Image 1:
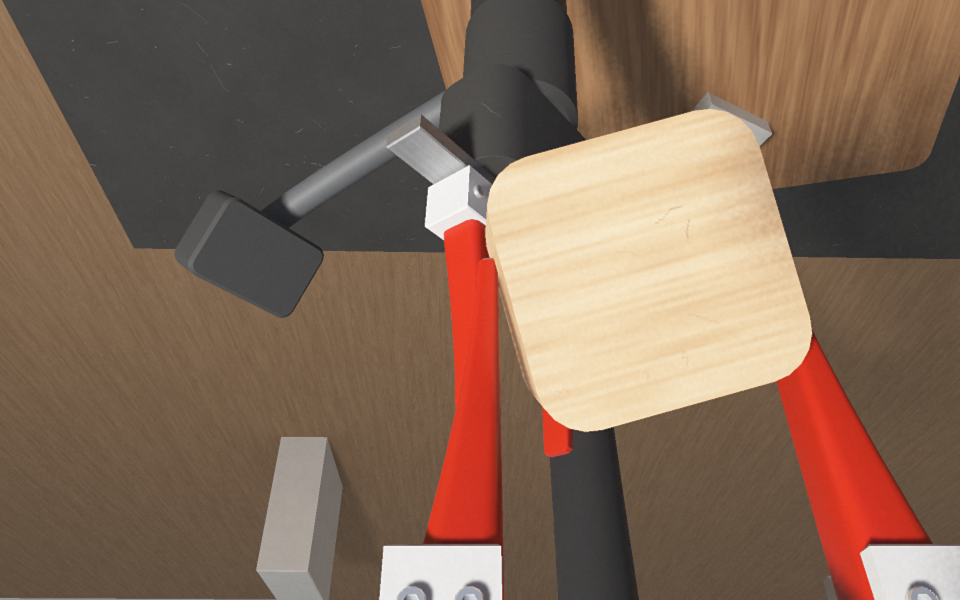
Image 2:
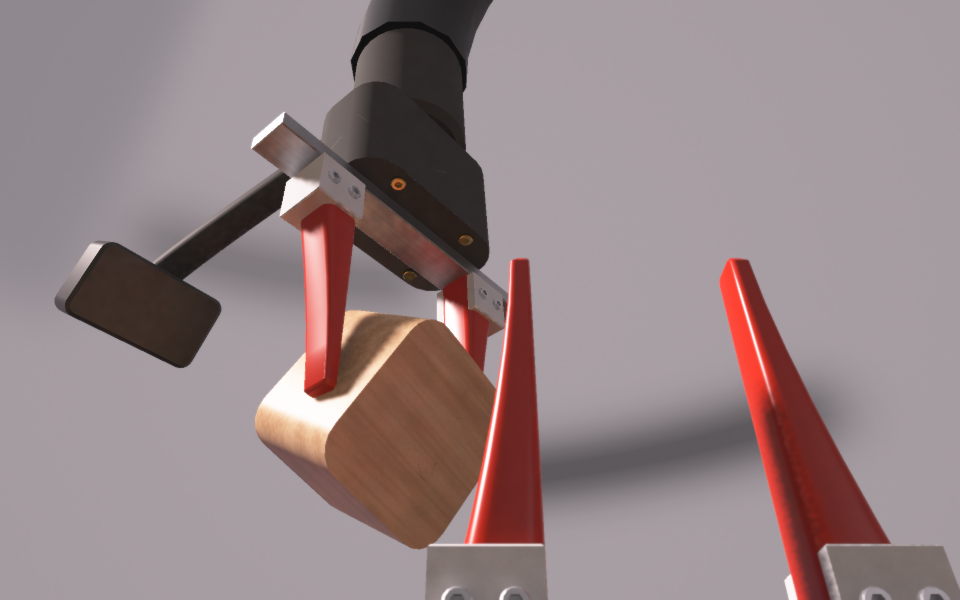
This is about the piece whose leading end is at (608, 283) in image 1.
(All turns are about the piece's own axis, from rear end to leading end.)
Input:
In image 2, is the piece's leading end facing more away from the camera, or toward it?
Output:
Toward
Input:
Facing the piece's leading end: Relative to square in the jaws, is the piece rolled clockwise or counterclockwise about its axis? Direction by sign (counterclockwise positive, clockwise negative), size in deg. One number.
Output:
-15
